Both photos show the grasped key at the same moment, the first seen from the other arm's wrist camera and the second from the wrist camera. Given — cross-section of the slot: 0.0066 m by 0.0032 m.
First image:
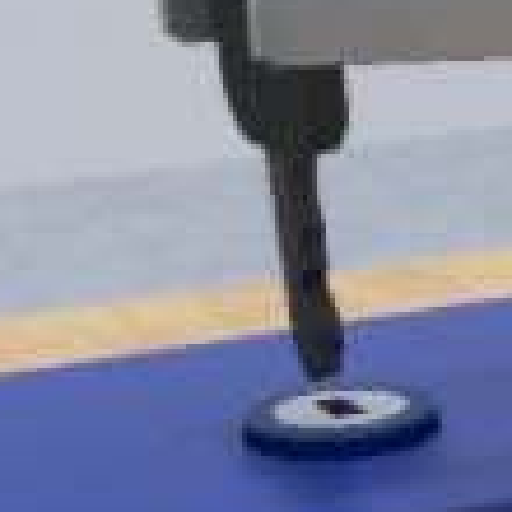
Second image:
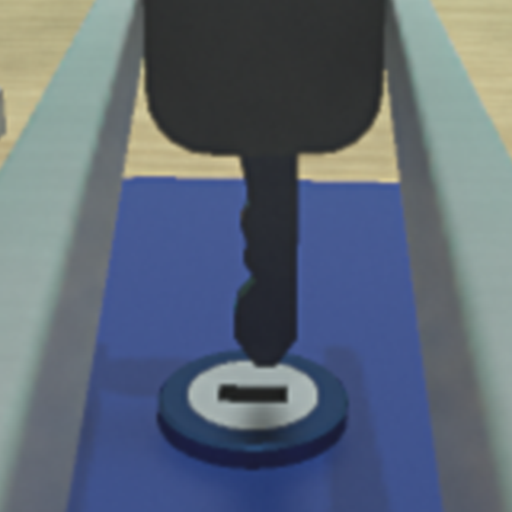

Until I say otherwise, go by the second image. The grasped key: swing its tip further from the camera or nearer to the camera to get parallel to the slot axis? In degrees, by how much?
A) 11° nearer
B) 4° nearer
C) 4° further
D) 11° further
C
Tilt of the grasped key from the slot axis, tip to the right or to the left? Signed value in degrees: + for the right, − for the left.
1
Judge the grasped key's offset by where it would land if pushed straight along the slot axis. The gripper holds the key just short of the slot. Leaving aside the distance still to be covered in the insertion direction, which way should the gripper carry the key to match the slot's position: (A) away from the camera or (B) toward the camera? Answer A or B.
B
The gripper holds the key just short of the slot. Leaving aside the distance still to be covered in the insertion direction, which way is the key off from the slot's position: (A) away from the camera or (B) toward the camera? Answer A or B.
A
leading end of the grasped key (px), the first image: [322, 376]
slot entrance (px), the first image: [340, 407]
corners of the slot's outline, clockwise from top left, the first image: [310, 402], [343, 397], [369, 413], [336, 418]
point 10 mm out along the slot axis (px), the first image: [332, 299]
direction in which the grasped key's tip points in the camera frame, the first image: [0.13, 0.95, 0.30]
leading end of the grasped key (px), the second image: [265, 362]
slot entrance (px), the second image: [253, 394]
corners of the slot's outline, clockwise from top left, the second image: [218, 384], [288, 386], [288, 404], [217, 402]
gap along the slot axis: 2.8 mm
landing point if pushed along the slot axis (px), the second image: [265, 389]
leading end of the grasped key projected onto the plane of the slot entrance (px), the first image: [325, 407]
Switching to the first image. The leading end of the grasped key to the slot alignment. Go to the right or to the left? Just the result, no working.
right
